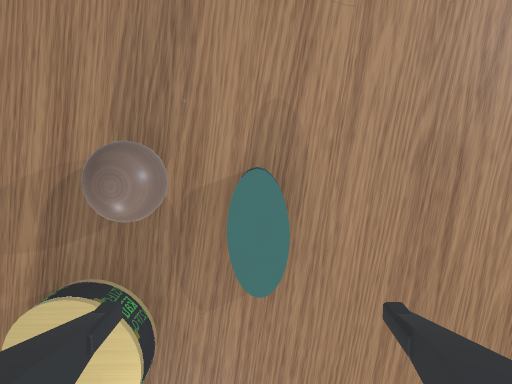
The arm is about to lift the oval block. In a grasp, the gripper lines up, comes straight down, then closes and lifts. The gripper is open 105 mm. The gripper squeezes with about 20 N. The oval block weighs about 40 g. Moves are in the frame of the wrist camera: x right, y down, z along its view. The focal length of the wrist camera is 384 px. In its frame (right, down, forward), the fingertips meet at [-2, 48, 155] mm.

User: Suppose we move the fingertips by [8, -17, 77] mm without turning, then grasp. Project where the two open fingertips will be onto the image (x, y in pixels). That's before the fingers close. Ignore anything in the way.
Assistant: [179, 243] and [353, 242]

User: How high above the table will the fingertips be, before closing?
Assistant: 22 mm

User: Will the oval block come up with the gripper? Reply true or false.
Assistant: false
